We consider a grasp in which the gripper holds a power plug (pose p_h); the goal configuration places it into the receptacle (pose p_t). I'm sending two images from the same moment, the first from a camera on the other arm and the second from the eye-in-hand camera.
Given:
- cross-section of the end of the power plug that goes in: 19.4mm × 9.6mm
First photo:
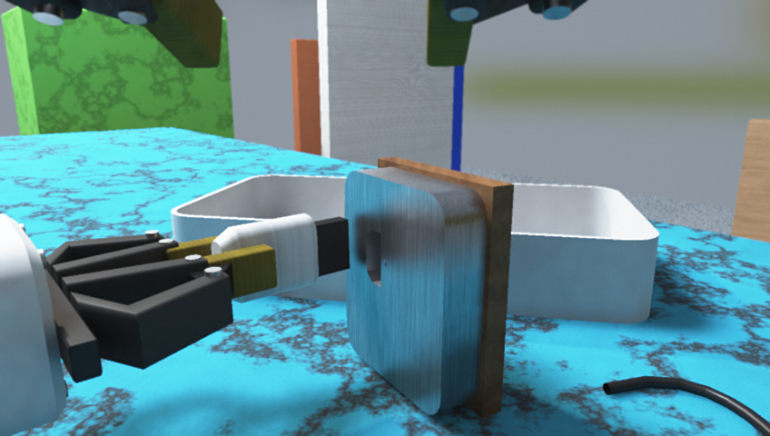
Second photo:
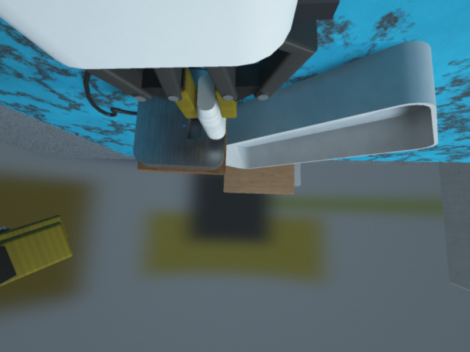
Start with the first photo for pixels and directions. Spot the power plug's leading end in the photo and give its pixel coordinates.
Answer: [342, 241]
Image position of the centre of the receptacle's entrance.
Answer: [373, 256]
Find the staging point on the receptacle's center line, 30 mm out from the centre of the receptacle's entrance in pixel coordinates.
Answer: [295, 271]
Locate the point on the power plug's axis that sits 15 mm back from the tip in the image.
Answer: [308, 249]
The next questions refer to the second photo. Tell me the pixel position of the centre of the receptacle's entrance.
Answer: [194, 126]
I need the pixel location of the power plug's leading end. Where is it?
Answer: [219, 128]
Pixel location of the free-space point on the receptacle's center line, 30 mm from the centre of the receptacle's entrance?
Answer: [189, 108]
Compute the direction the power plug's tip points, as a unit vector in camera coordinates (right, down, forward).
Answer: [0.06, 0.15, 0.99]
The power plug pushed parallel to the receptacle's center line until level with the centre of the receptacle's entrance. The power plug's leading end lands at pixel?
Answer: [219, 130]
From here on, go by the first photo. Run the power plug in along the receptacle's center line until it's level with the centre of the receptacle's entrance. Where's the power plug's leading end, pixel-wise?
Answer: [350, 240]
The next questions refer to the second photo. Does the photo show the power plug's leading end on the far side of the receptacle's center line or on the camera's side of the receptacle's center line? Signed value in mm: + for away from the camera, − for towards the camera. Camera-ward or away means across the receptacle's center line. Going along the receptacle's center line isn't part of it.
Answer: -5.2
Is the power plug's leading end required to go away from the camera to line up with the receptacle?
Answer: yes
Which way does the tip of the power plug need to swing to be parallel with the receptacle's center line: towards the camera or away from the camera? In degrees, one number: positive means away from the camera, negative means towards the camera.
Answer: 2
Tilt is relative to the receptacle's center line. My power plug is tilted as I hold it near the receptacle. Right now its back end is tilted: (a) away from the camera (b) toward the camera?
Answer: a
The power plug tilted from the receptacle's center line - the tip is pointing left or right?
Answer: right
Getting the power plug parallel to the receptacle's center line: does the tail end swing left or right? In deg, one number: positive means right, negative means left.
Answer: 7
